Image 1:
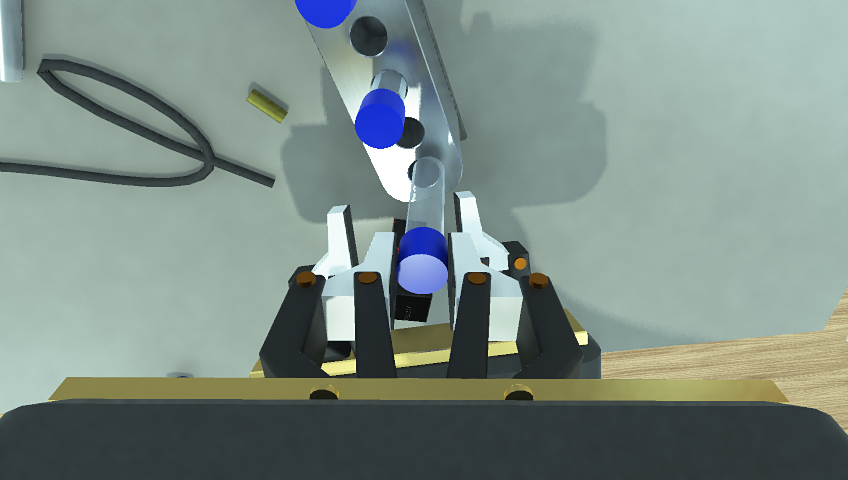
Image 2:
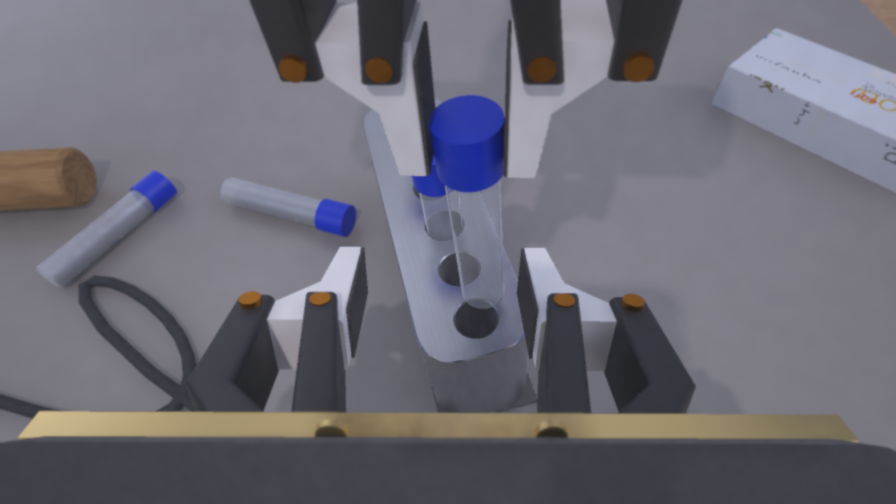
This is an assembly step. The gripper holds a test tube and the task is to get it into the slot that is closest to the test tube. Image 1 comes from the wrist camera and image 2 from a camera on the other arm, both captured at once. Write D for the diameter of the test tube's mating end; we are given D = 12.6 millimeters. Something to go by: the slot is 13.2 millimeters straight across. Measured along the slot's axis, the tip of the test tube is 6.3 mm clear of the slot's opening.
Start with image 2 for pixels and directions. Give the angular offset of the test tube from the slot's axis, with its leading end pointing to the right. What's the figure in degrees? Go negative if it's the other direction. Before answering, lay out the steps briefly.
Leading end at [483, 292]
50 mm back along its center line: [471, 172]
If it were straight, that would be at [474, 173]
The difference has a component of 2.5 px to the left
At about 4.52 px/mm, that's 2.5 / 4.52 = 0.6 mm
Its tail end leans asin(0.6 / 50) = 1° that way, so its leading end points to the right
Final answer: 1
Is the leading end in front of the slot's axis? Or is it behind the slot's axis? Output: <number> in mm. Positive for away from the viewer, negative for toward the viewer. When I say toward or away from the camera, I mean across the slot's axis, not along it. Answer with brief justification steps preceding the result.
Image 2: leading end at [483, 292], slot at [476, 318]
Image 1: leading end at [428, 169], slot at [423, 173]
Let g be the gap along the axis, d the offset away from image 2's camera, and s the offset to the right in image 2
s ≈ 2.9 mm
In image 2 it looks 7.4 mm out along the axis: 0.48 g + 0.88 d - 0.02 s = 7.4
In image 1 it looks -1.8 mm out along the axis: 0.48 g - 0.86 d - 0.16 s = -1.8
Solving: g = 6.3 mm, d = 5.1 mm
Final answer: 5.1
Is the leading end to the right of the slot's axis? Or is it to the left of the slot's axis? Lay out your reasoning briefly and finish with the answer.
Leading end at [483, 292], slot at [476, 318]
Gap along the axis ≈ 6.3 mm
Pushed straight in, it lands at [484, 302]
Its miss has a component of 9.4 px to the right
Scale that way ≈ 3.28 px/mm
Offset = 9.4 / 3.28 = 2.9 mm
Final answer: right
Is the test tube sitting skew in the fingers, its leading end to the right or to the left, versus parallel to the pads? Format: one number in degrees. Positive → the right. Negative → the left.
2
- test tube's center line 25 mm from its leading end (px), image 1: [426, 202]
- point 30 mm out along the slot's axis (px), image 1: [421, 213]
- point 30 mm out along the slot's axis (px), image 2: [470, 261]
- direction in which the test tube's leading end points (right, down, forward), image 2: [0.11, 0.60, 0.79]
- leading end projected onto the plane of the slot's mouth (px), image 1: [429, 162]
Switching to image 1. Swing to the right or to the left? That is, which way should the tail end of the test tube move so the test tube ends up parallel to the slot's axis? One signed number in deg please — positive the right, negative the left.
1
